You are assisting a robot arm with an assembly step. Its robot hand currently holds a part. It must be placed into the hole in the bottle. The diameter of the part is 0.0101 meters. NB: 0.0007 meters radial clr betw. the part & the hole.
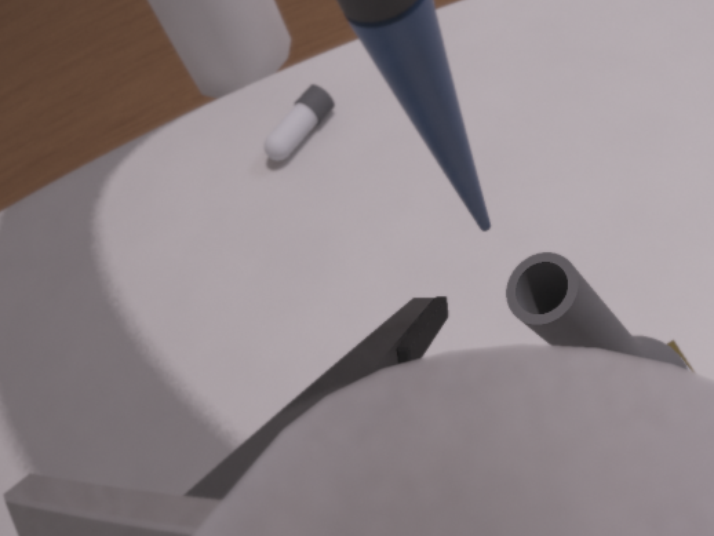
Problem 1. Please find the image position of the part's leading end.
(485, 226)
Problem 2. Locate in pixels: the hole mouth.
(541, 287)
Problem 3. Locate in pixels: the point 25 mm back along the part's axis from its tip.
(448, 142)
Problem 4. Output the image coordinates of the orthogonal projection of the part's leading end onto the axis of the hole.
(479, 226)
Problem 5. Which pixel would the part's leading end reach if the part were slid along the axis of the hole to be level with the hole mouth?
(546, 288)
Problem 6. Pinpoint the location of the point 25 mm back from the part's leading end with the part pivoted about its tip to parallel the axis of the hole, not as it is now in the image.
(413, 151)
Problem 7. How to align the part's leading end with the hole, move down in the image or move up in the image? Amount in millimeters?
0 mm
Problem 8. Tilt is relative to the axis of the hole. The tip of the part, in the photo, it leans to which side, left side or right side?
left
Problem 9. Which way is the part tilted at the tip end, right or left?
Left
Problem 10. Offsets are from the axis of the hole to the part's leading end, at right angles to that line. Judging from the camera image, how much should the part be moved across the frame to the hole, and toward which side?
1 mm toward the left
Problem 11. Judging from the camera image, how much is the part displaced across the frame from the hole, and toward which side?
1 mm toward the right
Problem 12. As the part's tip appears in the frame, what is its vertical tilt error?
Tip tilted down
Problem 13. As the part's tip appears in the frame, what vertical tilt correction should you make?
Tip tilted up
